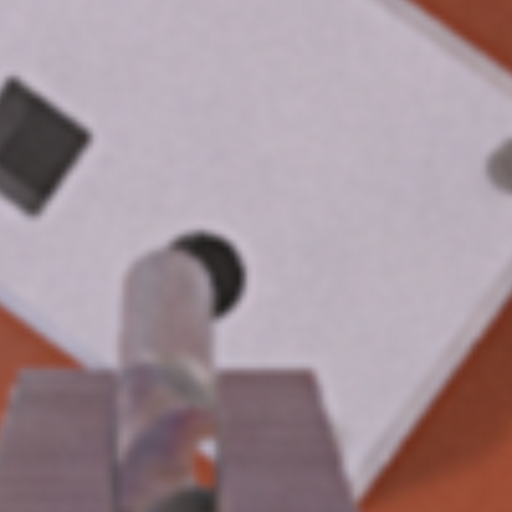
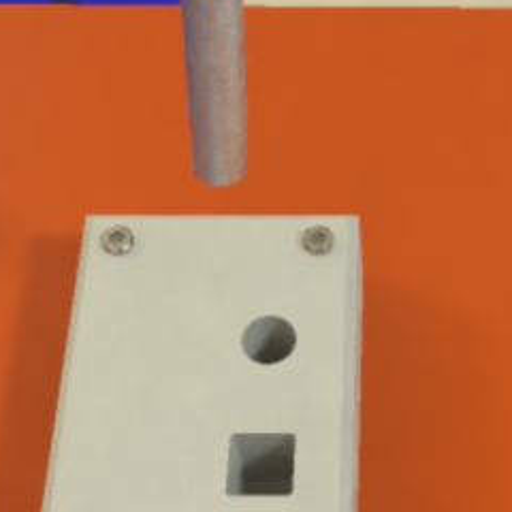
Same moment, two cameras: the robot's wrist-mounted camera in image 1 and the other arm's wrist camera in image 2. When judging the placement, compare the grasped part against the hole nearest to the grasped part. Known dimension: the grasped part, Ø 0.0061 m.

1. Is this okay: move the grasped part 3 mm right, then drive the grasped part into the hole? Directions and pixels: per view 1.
No. That move goes the wrong way. Tilt the grasped part's back end 8.4 degrees left and 11.2 degrees up in the image, pivoting on its leading end. Shift the grasped part 3 mm left. Then slide it straight in.
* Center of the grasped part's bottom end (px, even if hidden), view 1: [166, 290]
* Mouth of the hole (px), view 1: [200, 277]
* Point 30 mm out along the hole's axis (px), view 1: [142, 291]
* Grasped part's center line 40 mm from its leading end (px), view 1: [166, 459]
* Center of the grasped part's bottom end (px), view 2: [220, 171]
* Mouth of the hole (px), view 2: [268, 339]
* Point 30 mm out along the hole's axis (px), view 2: [243, 220]
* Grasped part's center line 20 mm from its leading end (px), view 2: [213, 22]
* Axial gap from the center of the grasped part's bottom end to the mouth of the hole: 37 mm
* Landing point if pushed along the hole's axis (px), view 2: [255, 326]
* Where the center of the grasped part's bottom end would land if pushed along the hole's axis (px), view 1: [234, 273]
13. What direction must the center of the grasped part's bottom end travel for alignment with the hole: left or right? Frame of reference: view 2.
Right
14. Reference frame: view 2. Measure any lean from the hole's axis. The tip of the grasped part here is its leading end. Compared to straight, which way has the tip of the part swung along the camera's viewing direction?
Toward the camera
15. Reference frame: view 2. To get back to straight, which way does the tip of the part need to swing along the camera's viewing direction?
Away from the camera
